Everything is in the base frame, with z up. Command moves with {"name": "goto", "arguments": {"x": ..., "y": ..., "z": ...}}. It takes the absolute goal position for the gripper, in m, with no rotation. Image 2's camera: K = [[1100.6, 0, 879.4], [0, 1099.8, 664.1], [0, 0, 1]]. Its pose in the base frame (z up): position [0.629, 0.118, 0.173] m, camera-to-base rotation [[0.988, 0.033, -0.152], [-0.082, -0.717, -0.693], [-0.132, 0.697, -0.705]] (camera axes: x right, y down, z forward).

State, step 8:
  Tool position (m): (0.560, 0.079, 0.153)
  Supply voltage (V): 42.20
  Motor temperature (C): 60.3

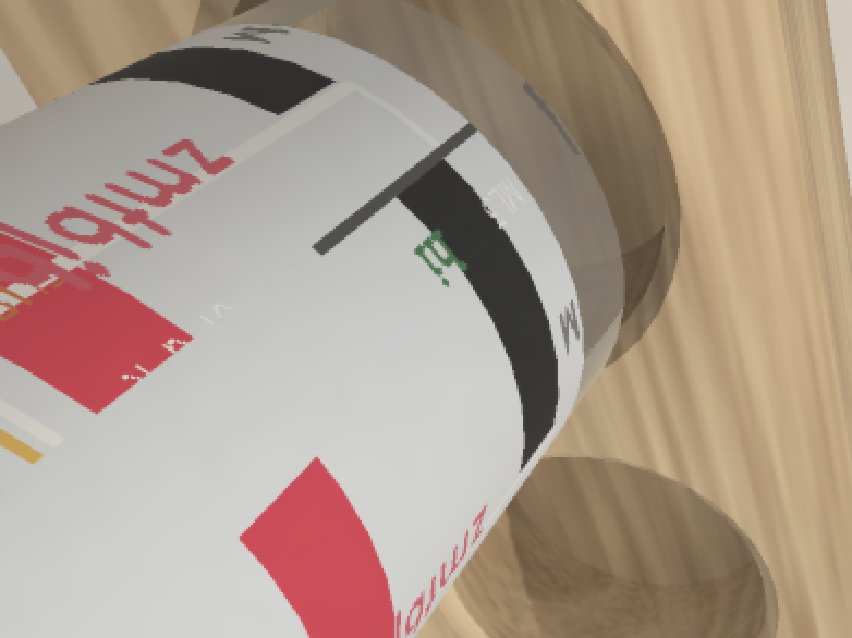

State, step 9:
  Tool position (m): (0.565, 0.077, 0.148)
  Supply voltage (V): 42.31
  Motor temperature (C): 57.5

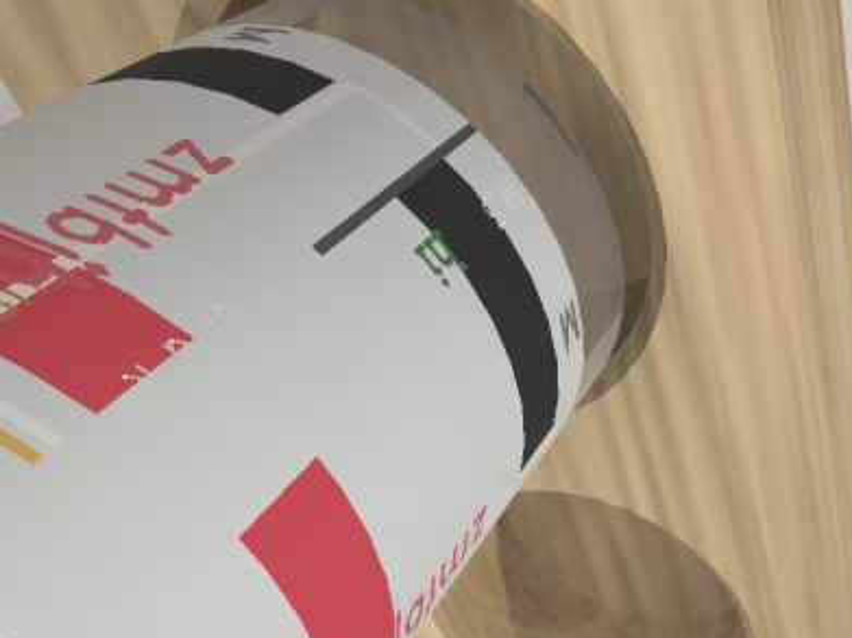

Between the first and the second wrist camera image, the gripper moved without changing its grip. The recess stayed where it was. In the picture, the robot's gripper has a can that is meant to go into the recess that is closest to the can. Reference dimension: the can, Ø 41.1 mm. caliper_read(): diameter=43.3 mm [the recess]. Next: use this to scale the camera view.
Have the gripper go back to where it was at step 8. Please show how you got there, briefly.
Now at (0.565, 0.077, 0.148)
Move by (-0.005, 0.002, 0.005)
x: 0.565 - 0.005 = 0.560
y: 0.077 + 0.002 = 0.079
z: 0.148 + 0.005 = 0.153
Answer: {"name": "goto", "arguments": {"x": 0.560, "y": 0.079, "z": 0.153}}

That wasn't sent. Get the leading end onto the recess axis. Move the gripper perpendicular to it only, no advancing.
{"name": "goto", "arguments": {"x": 0.565, "y": 0.078, "z": 0.148}}

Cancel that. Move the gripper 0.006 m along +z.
{"name": "goto", "arguments": {"x": 0.565, "y": 0.077, "z": 0.154}}
